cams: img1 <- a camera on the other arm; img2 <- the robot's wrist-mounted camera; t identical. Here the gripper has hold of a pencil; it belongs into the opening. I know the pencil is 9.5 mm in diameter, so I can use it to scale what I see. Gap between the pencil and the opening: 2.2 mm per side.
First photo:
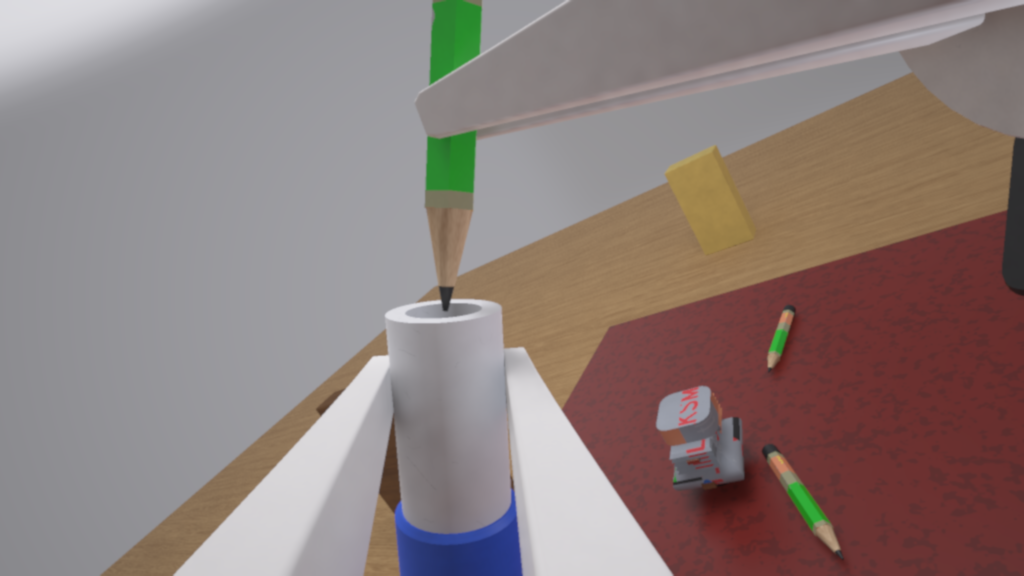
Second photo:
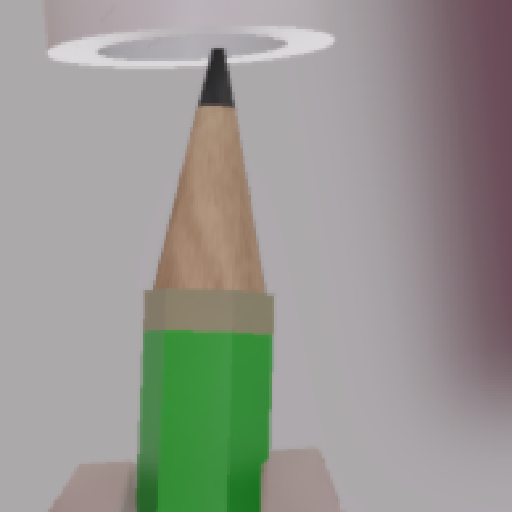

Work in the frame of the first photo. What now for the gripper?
Swing the pencil's tail end 6 degrees left and 5 degrees to the near side, pivoting on its leading end. Move the pencil 2 mm to the far side. Then guide it straight in.
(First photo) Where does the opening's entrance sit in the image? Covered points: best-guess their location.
(443, 310)
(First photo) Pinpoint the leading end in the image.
(445, 311)
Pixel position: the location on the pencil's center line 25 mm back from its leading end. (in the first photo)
(451, 167)
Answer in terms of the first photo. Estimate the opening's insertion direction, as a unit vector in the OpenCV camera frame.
[0.05, 0.98, 0.17]
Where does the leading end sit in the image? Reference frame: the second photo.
(218, 48)
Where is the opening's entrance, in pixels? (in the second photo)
(192, 48)
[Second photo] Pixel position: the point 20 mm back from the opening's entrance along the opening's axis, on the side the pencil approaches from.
(211, 321)
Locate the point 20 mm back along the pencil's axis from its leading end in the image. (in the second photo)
(208, 324)
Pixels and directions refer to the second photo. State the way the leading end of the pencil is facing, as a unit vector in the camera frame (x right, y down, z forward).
[0.03, -1.00, 0.05]
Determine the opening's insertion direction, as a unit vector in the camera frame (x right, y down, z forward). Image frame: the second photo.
[-0.06, -1.00, -0.05]
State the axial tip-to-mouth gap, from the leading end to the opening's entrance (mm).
0
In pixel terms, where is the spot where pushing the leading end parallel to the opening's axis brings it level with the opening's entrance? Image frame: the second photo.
(218, 45)
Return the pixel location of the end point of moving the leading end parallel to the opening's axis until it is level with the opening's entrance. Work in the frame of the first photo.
(445, 312)
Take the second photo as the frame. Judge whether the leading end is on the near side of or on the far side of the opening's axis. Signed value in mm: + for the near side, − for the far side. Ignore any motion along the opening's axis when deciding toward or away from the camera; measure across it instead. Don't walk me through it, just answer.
1
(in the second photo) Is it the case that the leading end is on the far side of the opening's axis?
No
